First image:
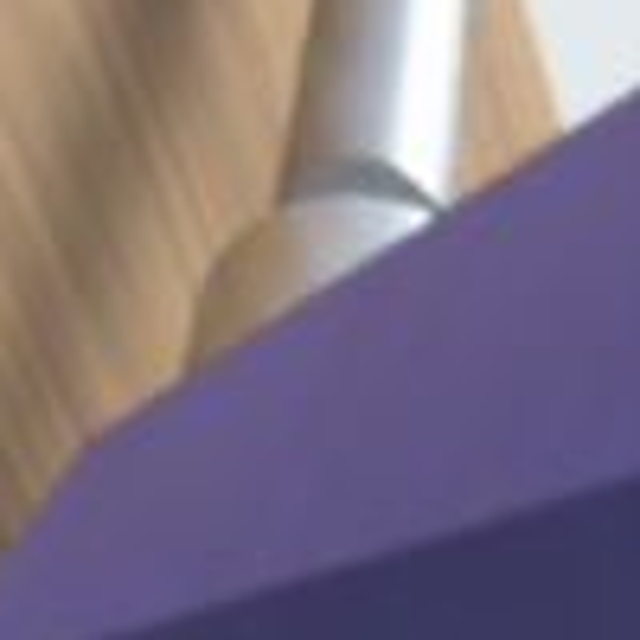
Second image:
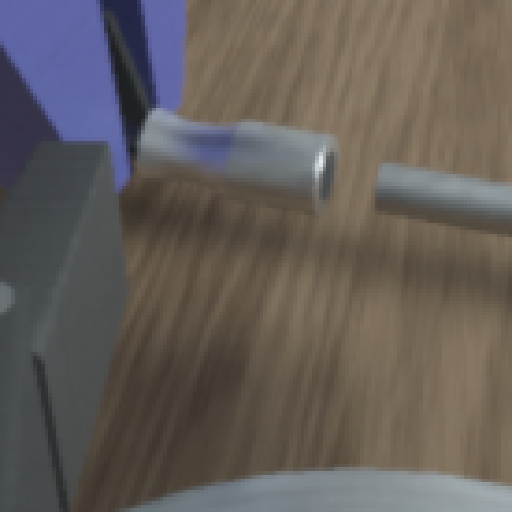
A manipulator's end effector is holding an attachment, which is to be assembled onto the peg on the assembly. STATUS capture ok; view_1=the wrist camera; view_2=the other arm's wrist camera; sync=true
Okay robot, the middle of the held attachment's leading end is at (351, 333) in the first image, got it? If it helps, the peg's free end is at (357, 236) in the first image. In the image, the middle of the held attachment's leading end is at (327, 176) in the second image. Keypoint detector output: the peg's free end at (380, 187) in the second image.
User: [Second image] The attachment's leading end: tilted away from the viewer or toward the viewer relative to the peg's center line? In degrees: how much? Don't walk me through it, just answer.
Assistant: 0°
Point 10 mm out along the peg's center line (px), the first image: (341, 359)
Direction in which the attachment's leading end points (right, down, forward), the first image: [0.17, -0.60, 0.78]
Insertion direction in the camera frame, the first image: [0.17, -0.60, 0.78]
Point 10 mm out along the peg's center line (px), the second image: (315, 175)
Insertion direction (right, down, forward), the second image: [0.96, 0.17, -0.21]
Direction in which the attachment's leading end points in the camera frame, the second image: [0.96, 0.17, -0.21]
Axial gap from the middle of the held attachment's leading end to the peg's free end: 8.1 mm
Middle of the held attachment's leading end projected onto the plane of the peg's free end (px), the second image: (380, 185)
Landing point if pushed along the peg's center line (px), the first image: (364, 234)
